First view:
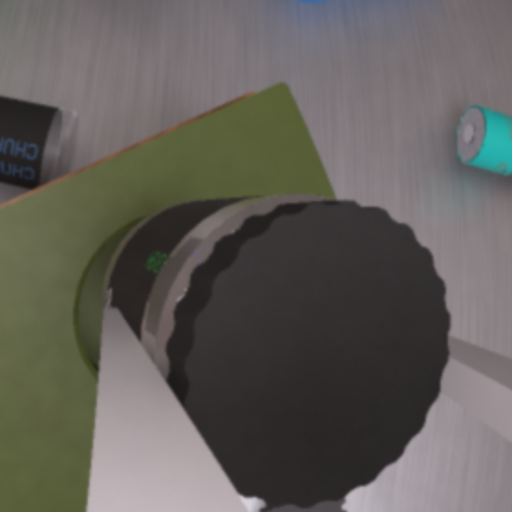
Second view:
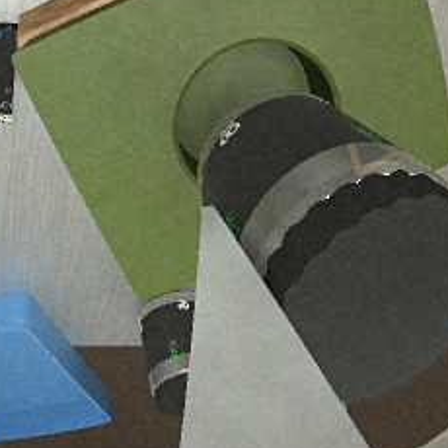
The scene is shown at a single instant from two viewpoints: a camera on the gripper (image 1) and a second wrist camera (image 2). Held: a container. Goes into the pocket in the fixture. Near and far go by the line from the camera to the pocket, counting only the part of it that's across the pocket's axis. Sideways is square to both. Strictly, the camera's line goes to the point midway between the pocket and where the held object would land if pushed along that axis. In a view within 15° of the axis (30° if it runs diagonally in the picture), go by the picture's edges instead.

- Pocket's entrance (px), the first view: (173, 313)
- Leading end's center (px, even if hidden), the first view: (194, 297)
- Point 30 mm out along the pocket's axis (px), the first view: (203, 327)
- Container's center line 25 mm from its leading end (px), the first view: (223, 310)
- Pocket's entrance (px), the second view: (260, 126)
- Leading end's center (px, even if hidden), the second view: (277, 169)
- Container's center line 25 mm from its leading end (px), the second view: (303, 200)
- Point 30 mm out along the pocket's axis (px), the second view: (285, 156)
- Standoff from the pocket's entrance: 22.6 mm
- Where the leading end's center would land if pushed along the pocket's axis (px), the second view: (259, 145)
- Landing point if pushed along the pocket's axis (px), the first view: (173, 289)

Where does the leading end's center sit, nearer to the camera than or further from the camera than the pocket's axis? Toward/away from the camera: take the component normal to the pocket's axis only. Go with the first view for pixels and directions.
Nearer

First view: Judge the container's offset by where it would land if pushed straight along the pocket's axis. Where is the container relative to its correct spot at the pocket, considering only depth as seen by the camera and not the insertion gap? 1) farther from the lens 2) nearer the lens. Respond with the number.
2

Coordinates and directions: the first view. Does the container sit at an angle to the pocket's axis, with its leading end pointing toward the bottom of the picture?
No

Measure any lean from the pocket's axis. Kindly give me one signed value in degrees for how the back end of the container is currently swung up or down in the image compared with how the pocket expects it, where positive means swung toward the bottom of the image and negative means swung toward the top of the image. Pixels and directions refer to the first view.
+2°

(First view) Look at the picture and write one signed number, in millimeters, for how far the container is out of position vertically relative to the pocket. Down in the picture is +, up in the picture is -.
-7.0 mm

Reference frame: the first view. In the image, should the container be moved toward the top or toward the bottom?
Bottom

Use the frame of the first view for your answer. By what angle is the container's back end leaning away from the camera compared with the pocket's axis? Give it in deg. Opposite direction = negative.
0

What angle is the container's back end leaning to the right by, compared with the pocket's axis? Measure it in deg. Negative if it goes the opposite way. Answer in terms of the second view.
1
